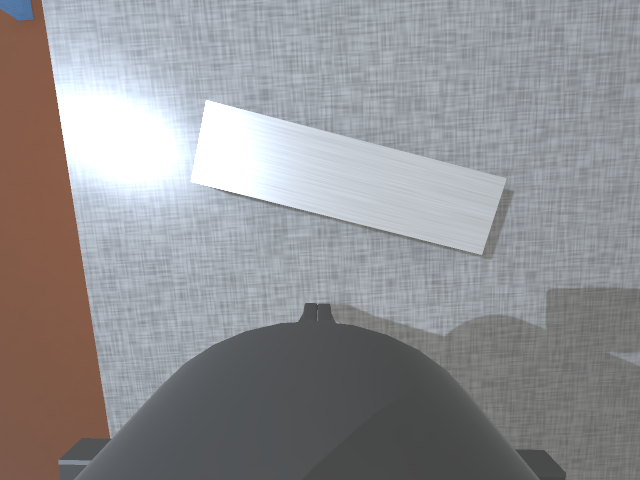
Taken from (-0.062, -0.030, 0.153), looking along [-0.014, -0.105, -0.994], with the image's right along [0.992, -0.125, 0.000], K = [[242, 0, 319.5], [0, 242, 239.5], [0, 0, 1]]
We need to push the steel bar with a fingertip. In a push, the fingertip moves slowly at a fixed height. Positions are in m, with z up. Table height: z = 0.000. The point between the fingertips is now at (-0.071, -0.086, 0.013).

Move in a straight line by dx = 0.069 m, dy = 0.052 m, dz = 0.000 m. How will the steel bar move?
It slides, and turns counterclockwise by about 15° (seen from above).

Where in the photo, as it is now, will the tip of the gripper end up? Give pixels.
(426, 208)

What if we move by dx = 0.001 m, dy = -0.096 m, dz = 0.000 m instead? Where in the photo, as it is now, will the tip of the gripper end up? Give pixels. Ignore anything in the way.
(338, 453)
